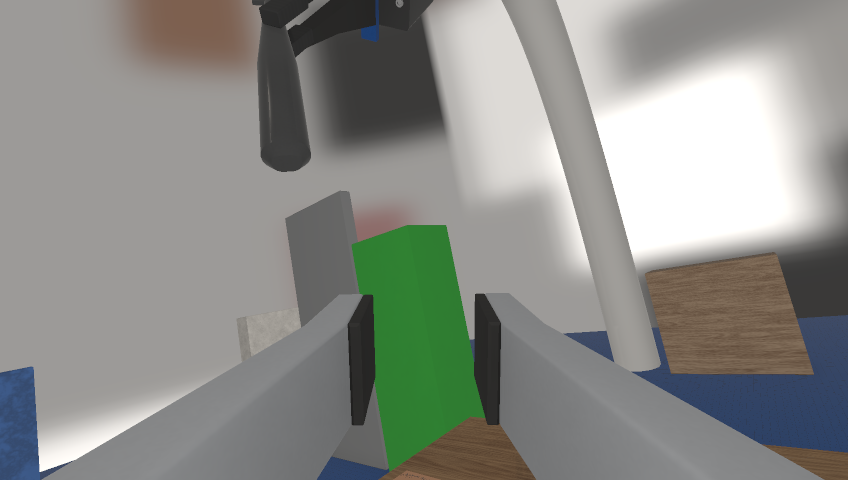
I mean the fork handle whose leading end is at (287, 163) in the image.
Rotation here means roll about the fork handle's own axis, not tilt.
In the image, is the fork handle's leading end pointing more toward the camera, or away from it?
Toward
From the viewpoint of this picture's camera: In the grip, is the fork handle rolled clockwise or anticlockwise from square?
Clockwise
